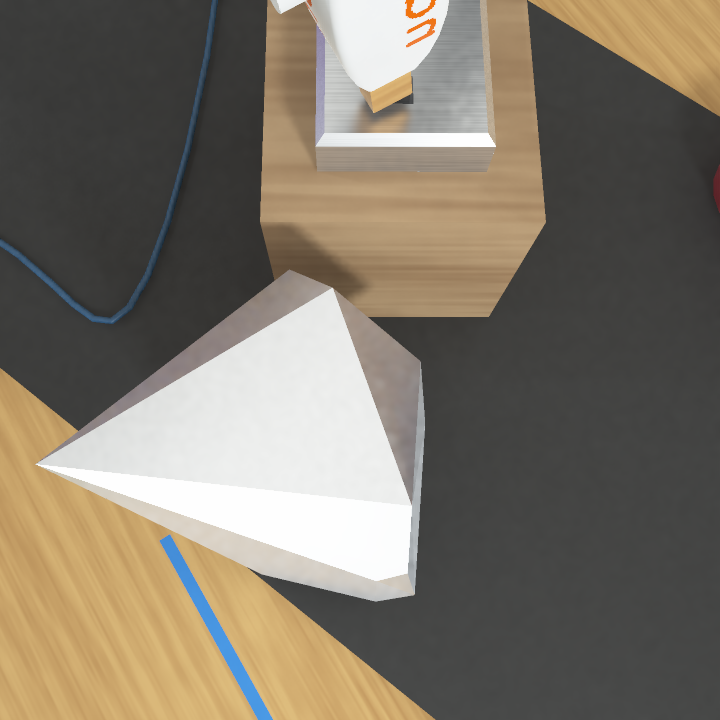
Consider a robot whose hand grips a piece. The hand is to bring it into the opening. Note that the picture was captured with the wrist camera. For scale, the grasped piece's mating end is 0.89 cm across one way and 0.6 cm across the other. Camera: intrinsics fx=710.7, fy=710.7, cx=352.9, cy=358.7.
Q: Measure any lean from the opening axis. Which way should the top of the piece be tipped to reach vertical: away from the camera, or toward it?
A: away
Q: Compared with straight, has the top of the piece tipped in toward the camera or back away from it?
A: It has tipped 2 degrees in toward the camera.
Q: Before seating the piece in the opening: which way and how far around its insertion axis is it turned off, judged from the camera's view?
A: counterclockwise 27°
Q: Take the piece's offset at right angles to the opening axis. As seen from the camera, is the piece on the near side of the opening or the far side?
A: near
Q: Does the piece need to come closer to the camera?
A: No.
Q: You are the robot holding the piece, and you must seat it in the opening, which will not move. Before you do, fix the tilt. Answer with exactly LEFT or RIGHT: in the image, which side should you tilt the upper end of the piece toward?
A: RIGHT
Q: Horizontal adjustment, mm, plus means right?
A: 0.7 mm
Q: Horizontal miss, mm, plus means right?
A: -0.7 mm
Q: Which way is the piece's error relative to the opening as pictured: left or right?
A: Left
